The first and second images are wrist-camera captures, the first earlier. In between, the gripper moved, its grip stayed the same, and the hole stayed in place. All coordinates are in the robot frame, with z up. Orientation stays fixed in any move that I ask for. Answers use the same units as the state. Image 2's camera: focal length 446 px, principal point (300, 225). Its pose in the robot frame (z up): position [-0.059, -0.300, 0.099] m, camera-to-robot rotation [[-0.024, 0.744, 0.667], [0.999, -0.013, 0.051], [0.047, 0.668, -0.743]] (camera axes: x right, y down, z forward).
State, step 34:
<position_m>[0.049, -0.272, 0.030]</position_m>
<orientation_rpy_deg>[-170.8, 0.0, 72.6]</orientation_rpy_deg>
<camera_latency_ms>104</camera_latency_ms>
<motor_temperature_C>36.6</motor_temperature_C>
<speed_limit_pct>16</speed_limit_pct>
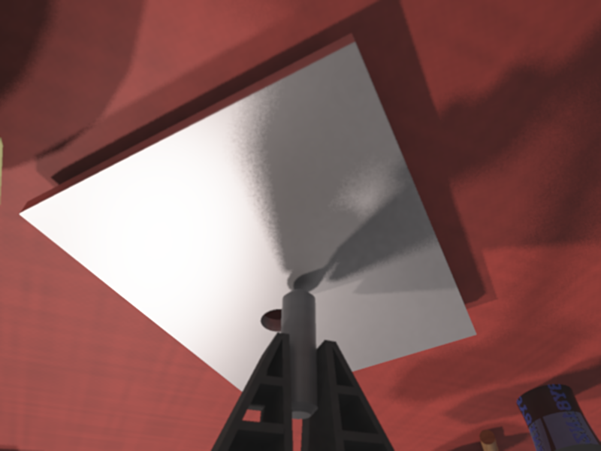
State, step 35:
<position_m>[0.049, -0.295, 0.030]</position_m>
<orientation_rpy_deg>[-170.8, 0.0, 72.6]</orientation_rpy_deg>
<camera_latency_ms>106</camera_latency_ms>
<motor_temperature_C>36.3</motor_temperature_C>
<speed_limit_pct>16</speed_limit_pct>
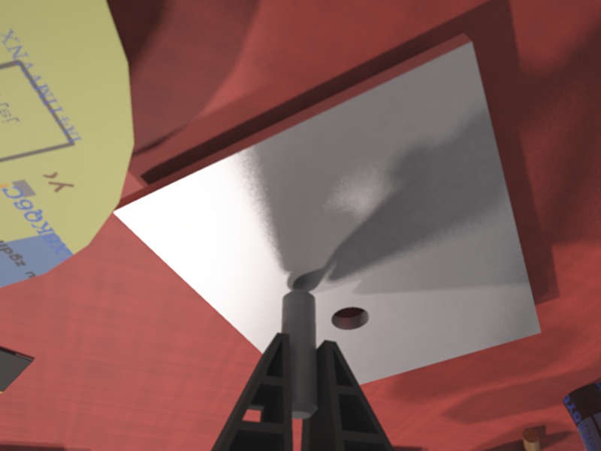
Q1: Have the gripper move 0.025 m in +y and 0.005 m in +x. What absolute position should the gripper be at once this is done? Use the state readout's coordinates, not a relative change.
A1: [0.054, -0.270, 0.030]
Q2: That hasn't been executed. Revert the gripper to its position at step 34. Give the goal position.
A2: [0.049, -0.272, 0.030]
